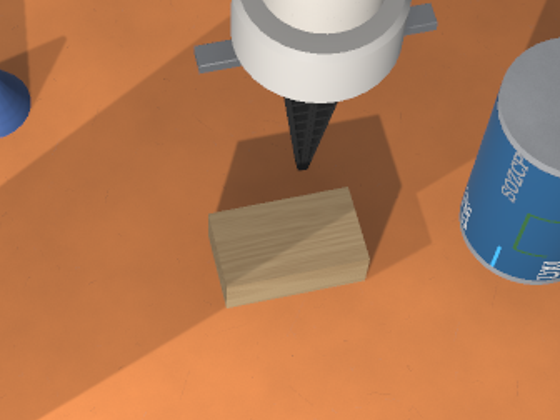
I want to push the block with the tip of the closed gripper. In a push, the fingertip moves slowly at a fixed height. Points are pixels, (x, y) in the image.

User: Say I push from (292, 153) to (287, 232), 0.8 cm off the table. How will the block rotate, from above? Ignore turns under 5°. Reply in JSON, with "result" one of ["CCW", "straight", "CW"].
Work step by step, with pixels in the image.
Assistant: In the image, it goes mostly down.
The center of mass is at (287, 247). Projected to the push's height, it's at (286, 251).
The push's line passes through the center of mass.
Pushing down, through the center of mass, slides it with almost no turn.
Answer: {"result": "straight"}
